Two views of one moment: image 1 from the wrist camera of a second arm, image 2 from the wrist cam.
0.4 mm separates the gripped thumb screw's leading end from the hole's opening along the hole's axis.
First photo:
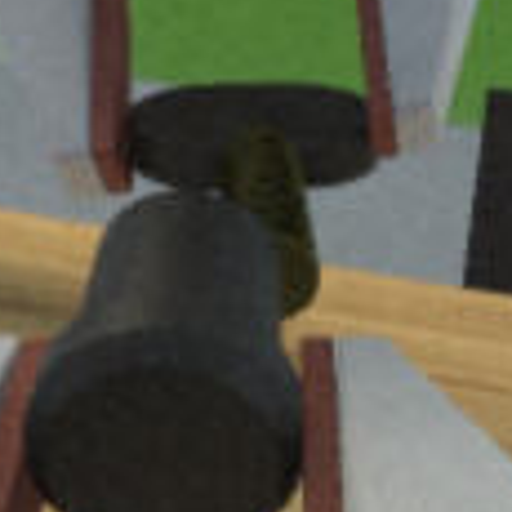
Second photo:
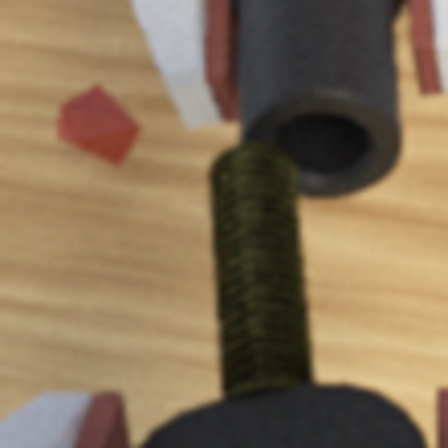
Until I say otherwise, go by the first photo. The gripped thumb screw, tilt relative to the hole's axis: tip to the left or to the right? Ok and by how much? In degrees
3° right

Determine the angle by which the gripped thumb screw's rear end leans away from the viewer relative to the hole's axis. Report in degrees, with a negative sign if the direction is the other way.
1
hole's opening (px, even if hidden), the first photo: (188, 273)
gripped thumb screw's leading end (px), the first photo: (272, 280)
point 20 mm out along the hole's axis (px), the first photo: (202, 172)
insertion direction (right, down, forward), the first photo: [0.05, 0.56, -0.83]
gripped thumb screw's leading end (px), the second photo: (252, 170)
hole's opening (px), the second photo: (321, 150)
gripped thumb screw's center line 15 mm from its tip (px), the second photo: (263, 312)
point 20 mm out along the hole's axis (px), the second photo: (327, 345)
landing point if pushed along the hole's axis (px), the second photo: (252, 166)
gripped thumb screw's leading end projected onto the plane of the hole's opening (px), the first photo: (272, 282)
